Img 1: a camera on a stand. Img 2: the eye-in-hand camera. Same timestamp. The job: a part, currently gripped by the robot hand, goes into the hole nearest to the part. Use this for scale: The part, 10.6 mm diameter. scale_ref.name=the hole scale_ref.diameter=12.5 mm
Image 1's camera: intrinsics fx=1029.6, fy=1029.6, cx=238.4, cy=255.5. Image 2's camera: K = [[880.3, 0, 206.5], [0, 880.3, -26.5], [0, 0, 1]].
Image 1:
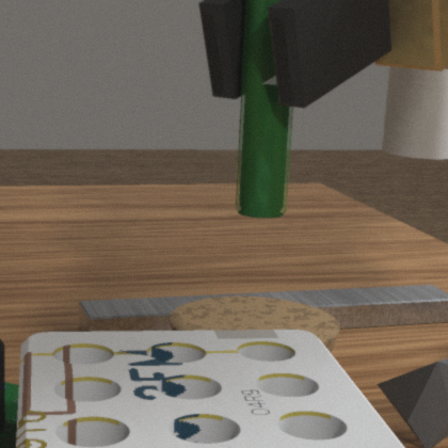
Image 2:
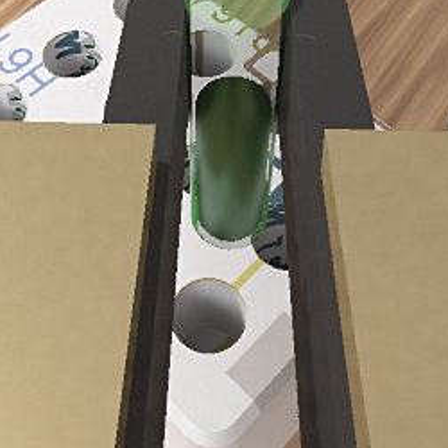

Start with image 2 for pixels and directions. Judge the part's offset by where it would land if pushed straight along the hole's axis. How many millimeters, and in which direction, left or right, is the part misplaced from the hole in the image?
3 mm, right

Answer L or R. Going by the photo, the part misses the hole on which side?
R

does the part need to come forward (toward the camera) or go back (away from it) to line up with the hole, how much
forward, 1 mm

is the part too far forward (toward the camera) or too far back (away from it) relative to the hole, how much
too far back, 1 mm
